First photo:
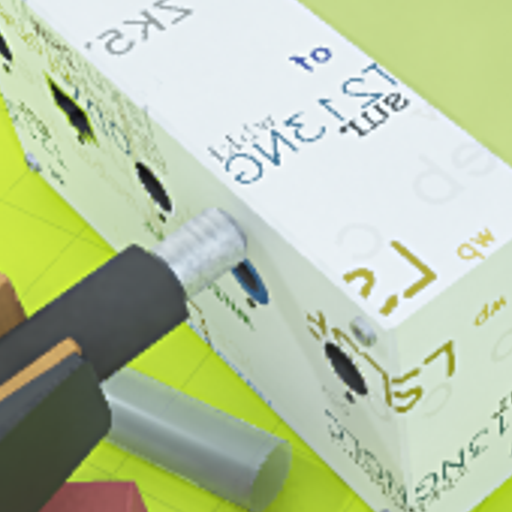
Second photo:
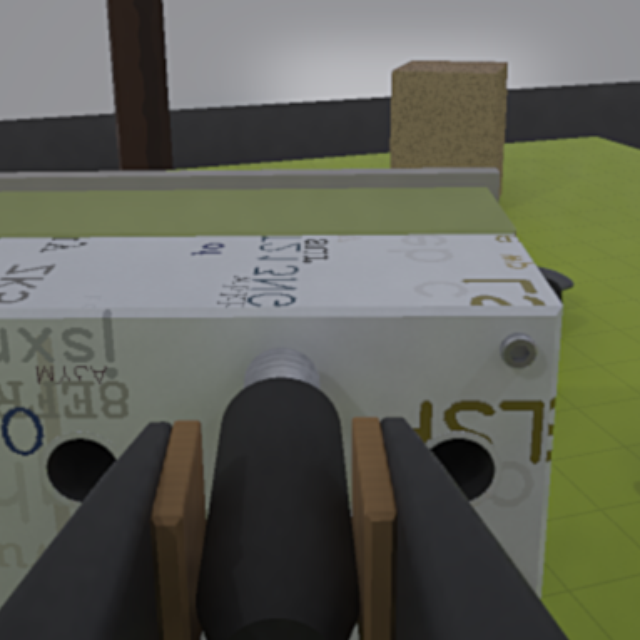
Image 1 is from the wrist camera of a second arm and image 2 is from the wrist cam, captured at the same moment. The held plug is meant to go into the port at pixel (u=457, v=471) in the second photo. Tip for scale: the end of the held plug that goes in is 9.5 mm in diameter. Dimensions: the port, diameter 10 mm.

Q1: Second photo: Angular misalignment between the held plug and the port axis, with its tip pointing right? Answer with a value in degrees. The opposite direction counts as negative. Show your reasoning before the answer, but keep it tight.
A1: Tip at [281, 377]
30 mm back along its center line: [279, 515]
If it were straight, that would be at [267, 515]
The difference has a component of 12.4 px right
At about 10.38 px/mm, that's 12.4 / 10.38 = 1.2 mm
Its rear end leans asin(1.2 / 30) = 2° that way, so its tip points left
Final answer: -2
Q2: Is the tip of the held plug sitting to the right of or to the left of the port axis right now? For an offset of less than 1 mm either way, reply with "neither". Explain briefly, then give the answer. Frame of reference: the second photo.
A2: Tip at [281, 377], port at [457, 471]
Gap along the axis ≈ 1.2 mm
Pushed straight in, it lands at [282, 373]
Its miss has a component of 164.8 px left
Scale that way ≈ 7.66 px/mm
Offset = 164.8 / 7.66 = 21.5 mm
Final answer: Left
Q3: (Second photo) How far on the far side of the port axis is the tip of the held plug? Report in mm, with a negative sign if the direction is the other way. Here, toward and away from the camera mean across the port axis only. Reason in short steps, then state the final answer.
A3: The second photo: tip at [281, 377], port at [457, 471]
The first photo: tip at [233, 228], port at [345, 368]
Let g be the gap along the axis, d the offset away from the second photo's camera, and s the offset to the right in the second photo
s ≈ -21.5 mm
In the second photo it looks -15.9 mm out along the axis: 0.54 g + 0.83 d + 0.13 s = -15.9
In the first photo it looks 0.8 mm out along the axis: 0.96 g + 0.24 d - 0.17 s = 0.8
Solving: g = 1.2 mm, d = -16.5 mm
Final answer: -16.5
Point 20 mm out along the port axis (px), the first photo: [240, 448]
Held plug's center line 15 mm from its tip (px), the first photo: [153, 286]
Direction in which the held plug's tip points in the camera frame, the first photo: [0.71, -0.57, 0.42]
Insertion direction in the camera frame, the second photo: [0.03, -0.30, 0.95]
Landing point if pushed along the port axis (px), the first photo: [239, 223]
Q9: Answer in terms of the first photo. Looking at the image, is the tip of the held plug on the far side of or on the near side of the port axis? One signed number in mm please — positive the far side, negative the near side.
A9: 0.6
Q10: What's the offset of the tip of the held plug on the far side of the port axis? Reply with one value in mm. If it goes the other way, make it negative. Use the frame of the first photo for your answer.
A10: 0.6
